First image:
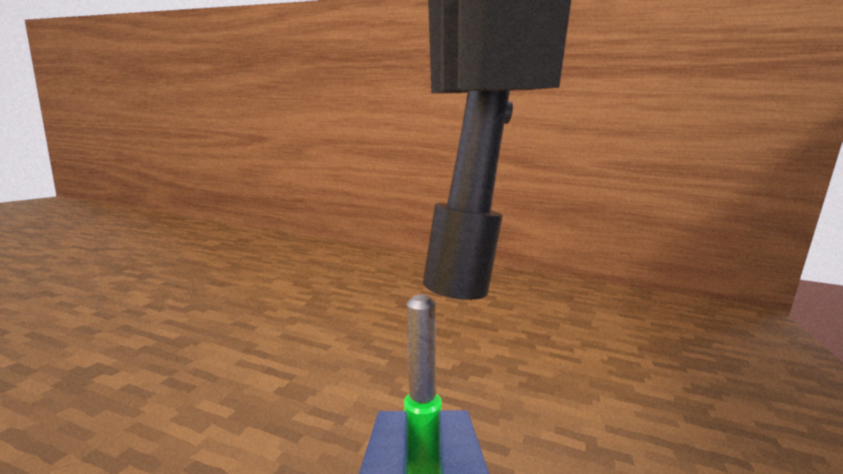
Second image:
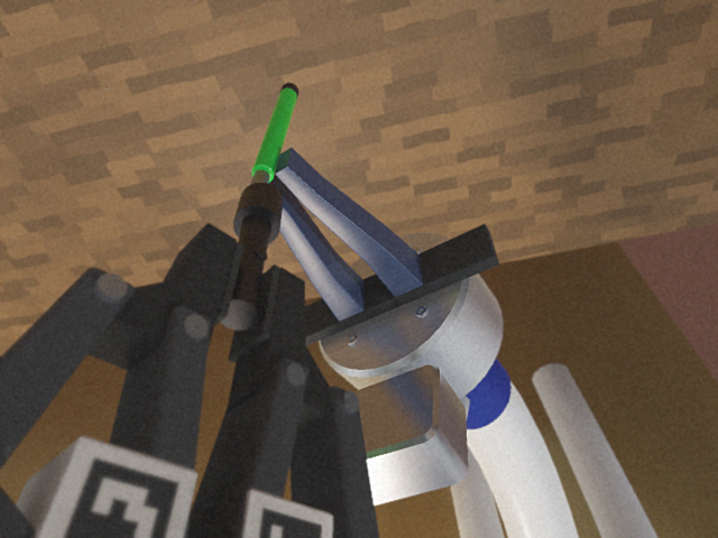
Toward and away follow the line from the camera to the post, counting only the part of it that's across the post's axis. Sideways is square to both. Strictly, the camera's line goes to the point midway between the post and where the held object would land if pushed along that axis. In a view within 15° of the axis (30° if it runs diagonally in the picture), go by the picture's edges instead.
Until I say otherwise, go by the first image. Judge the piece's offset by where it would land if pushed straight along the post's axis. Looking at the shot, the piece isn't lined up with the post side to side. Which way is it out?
Right
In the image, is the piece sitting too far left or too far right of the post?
Right
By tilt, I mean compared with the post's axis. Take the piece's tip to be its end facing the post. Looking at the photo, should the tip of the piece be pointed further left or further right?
It should be pointed further right.
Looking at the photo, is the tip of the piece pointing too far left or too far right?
It's pointing too far left.
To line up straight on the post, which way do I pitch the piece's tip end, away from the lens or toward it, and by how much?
Away from the lens, 4°
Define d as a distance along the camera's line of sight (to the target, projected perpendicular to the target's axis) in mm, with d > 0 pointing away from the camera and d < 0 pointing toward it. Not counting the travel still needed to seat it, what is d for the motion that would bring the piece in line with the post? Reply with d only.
-2
